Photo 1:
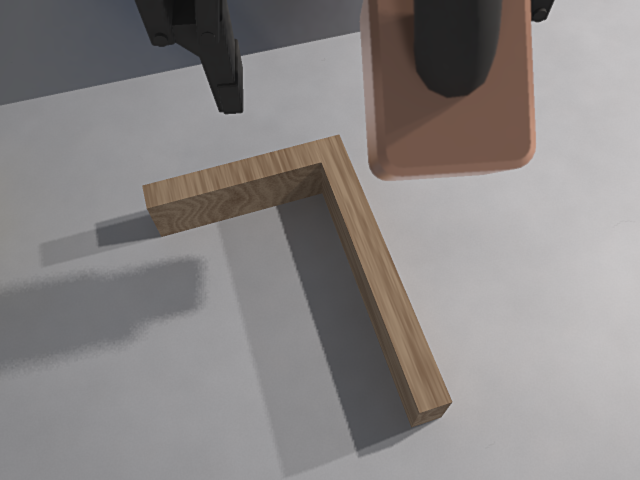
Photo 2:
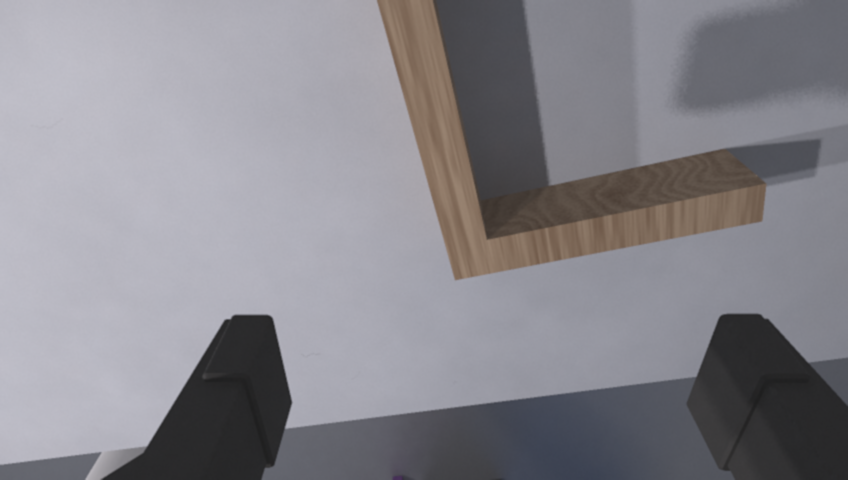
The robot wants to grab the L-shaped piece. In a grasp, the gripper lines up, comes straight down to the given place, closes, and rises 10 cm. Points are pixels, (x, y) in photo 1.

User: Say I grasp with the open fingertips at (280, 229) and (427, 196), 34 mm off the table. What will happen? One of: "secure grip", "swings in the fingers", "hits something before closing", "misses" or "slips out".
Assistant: misses
